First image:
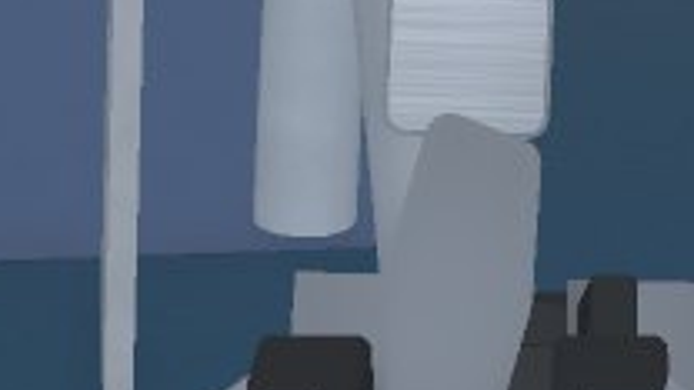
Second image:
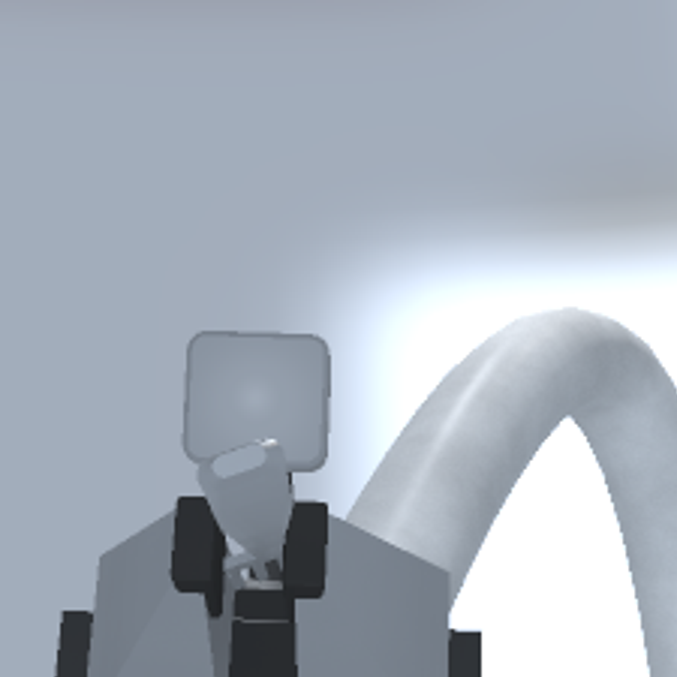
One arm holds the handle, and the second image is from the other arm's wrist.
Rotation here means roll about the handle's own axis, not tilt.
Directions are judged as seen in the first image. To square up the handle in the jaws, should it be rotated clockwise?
No
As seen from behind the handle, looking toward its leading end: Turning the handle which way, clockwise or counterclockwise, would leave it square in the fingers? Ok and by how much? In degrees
22° counterclockwise
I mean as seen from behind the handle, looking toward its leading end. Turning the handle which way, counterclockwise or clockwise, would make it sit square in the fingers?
Counterclockwise
